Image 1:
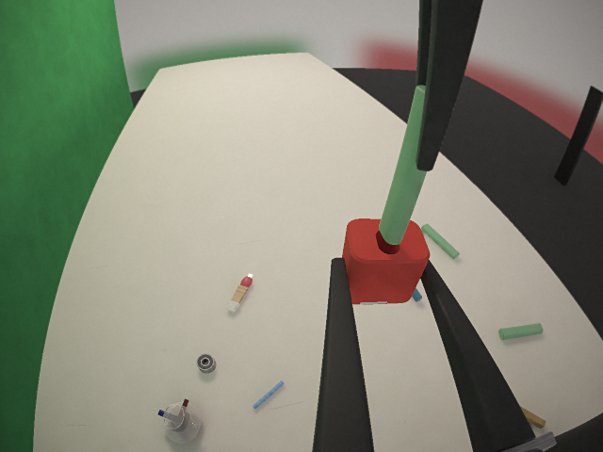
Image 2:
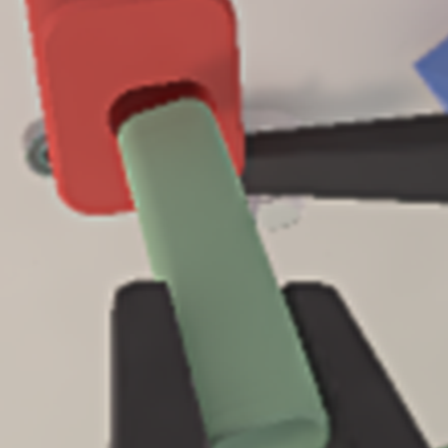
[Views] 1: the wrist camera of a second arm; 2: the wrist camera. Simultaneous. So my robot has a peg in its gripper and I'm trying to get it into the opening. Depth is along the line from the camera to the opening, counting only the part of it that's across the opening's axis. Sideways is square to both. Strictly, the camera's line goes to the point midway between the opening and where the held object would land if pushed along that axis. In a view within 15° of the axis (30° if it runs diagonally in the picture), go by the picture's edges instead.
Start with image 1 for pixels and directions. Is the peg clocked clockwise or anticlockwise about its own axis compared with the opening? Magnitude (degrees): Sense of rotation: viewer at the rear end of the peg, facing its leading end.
Anticlockwise, 10.5°

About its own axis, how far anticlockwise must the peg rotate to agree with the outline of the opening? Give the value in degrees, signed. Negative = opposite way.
-10.5

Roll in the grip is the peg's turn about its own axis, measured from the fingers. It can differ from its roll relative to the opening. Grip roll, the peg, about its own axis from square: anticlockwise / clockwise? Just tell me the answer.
Anticlockwise
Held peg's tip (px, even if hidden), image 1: [389, 234]
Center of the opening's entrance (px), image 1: [387, 241]
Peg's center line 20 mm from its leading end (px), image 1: [401, 200]
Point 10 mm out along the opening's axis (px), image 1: [392, 225]
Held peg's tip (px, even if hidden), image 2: [166, 129]
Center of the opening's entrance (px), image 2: [161, 113]
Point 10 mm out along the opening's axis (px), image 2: [173, 151]
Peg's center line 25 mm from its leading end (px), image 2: [197, 225]
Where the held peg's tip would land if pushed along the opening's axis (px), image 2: [161, 113]
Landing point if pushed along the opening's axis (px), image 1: [387, 241]
